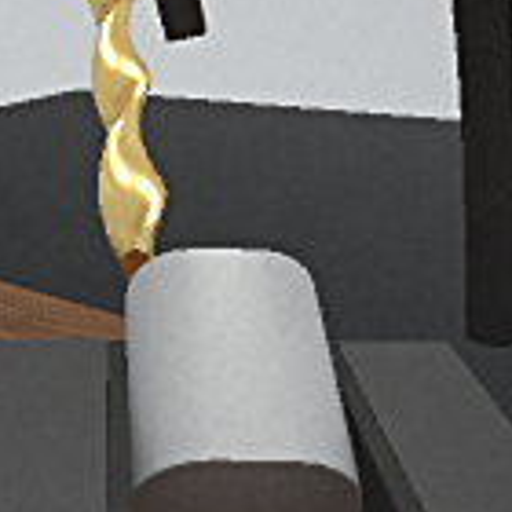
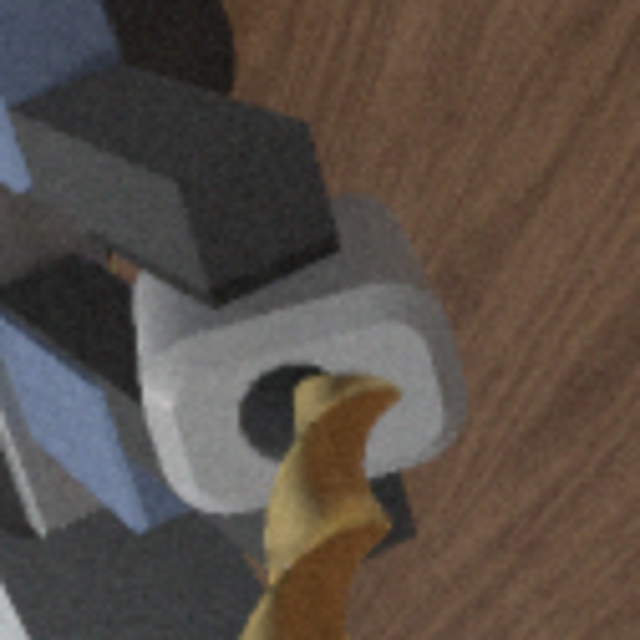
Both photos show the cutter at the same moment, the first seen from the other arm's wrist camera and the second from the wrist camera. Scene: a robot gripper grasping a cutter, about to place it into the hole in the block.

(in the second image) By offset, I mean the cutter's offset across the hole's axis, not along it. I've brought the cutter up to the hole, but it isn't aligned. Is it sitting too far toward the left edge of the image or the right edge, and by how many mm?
The right edge, 4.3 mm

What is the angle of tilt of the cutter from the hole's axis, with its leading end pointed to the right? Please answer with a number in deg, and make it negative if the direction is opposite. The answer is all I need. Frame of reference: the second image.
+11

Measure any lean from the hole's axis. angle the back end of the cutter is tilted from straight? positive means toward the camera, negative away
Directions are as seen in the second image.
+4°

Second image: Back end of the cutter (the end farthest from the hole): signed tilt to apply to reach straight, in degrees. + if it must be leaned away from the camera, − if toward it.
4°

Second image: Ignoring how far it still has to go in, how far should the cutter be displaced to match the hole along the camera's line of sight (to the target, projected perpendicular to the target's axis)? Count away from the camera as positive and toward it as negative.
+6.7 mm

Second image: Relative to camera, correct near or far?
Far

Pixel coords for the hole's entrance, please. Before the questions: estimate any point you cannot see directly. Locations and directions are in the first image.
(209, 324)

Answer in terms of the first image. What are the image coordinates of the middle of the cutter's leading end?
(139, 269)

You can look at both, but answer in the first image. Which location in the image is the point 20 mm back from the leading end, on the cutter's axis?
(127, 141)

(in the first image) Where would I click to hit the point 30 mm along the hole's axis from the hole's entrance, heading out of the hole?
(191, 148)

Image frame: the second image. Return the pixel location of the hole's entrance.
(296, 414)

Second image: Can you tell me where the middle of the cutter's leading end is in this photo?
(347, 394)

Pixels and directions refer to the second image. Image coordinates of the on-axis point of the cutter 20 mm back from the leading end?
(328, 521)

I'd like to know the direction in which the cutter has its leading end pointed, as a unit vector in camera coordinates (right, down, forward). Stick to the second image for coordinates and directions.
[0.20, -0.43, 0.88]

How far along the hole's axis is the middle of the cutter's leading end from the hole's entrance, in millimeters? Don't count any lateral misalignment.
12.4 mm

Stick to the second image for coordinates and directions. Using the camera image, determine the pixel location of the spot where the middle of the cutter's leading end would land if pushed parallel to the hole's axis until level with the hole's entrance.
(326, 329)

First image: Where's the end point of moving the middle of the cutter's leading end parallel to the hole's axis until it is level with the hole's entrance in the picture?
(141, 353)

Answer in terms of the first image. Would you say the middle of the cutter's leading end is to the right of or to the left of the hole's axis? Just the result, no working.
Left

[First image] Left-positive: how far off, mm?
7.1 mm
